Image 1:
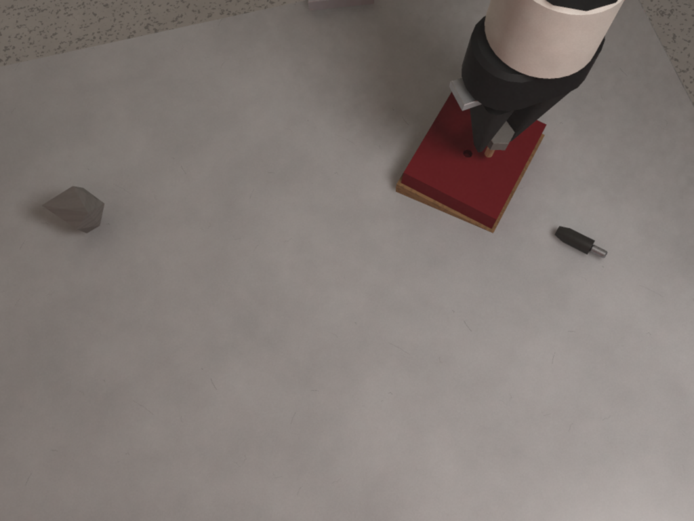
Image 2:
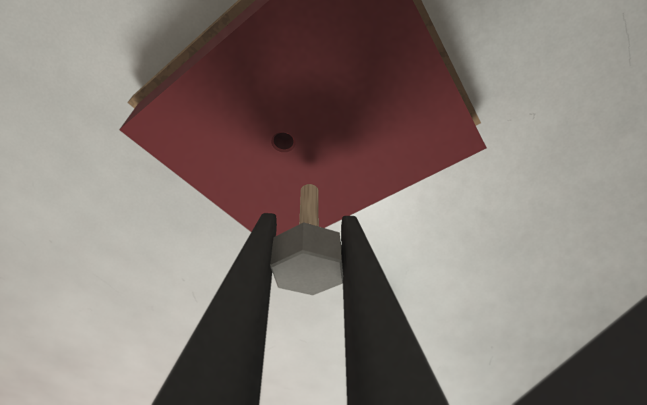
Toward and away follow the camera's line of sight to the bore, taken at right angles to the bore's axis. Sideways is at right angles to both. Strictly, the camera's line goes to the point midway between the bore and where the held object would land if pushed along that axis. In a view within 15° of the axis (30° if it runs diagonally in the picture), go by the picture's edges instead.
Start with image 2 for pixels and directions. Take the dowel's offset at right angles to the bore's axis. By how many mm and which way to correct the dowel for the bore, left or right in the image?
9.1 mm left
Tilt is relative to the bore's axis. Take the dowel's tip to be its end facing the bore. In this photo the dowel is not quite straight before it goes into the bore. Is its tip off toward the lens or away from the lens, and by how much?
Toward the lens, 1.9°
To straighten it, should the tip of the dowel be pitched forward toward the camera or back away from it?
The tip should be pitched back away from the camera.
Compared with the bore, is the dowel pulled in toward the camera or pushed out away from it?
Pushed out
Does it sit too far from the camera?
Yes.
